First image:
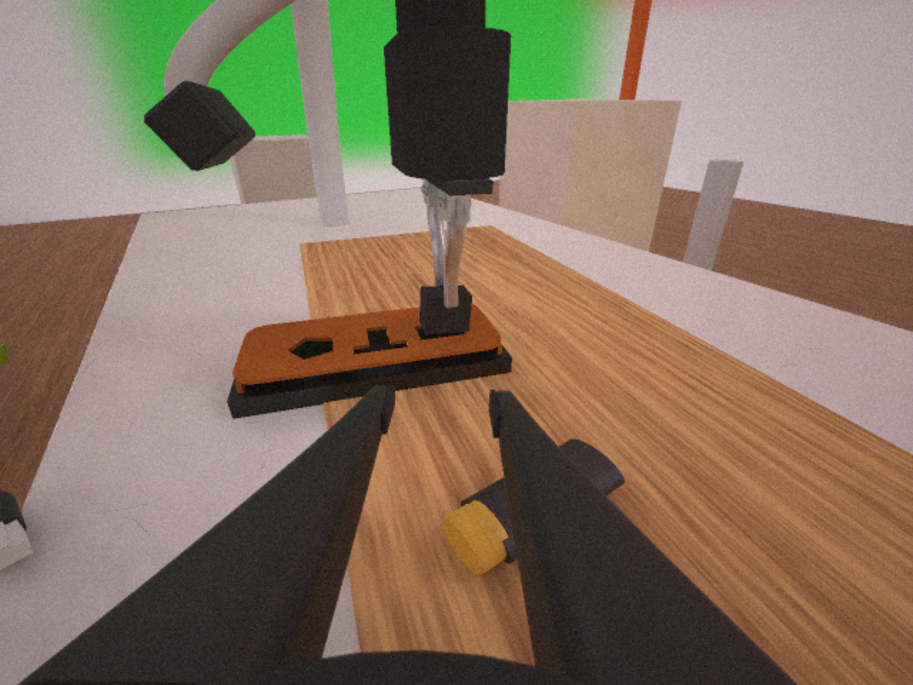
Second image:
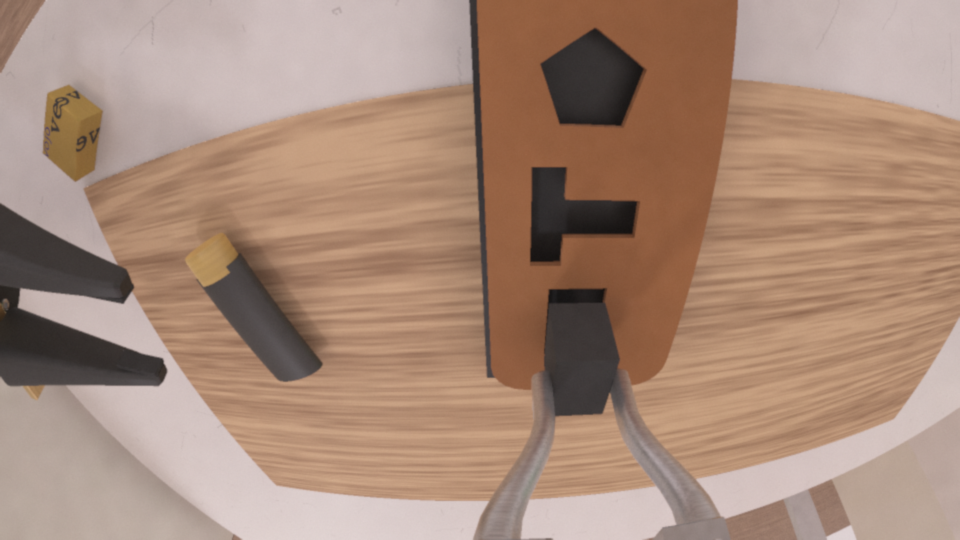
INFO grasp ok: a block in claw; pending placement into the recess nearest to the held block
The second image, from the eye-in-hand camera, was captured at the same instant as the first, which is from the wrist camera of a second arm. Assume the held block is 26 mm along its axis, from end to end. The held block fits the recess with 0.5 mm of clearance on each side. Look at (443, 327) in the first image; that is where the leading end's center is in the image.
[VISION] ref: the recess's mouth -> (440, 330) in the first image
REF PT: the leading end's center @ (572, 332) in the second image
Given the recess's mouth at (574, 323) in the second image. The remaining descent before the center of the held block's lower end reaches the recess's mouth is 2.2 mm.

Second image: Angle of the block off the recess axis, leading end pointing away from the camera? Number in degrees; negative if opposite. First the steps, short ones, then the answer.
If it were straight, the block would be seen about 43° from end-on
It's seen about 47° from end-on
Its tail end leans 47 - 43 = 4° away from the camera, so its leading end points toward the camera
Answer: -4
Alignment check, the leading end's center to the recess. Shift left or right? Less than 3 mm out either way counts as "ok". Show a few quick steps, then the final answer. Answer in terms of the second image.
Leading end at (572, 332), recess at (574, 323)
Gap along the axis ≈ 2.2 mm
Pushed straight in, it lands at (571, 328)
Its miss has a component of 3.1 px left
Scale that way ≈ 2.81 px/mm
Offset = 3.1 / 2.81 = 1.1 mm
Answer: ok
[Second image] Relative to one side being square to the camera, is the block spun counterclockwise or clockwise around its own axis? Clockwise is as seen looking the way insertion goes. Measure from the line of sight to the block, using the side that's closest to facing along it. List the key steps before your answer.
Across its leading end, its midline runs from (548, 332) to (596, 331)
Square to the camera, that would run from (548, 336) to (597, 328)
So it's rolled about 13° clockwise
Answer: Clockwise
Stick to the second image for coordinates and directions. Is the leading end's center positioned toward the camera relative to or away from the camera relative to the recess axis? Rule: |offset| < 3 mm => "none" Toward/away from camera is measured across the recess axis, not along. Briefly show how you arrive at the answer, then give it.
The second image: leading end at (572, 332), recess at (574, 323)
The first image: leading end at (443, 327), recess at (440, 330)
Let g be the gap along the axis, d the offset away from the second image's camera, and s the offset to the right in the second image
s ≈ -1.1 mm
In the second image it looks 3.1 mm out along the axis: 0.67 g + 0.74 d = 3.1
In the first image it looks 2.5 mm across the axis (right is positive): 0.89 d - 0.45 s = 2.5
Solving: g = 2.1 mm, d = 2.3 mm
Answer: none
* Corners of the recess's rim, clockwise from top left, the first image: (414, 326), (458, 321), (466, 334), (420, 340)
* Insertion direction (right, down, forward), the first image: [0.00, 0.88, 0.48]
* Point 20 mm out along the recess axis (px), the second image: (582, 364)
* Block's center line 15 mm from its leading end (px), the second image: (578, 365)
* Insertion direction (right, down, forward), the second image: [0.03, -0.56, 0.83]
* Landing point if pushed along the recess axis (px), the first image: (443, 330)
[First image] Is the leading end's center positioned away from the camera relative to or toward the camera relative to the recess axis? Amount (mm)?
0.0 mm
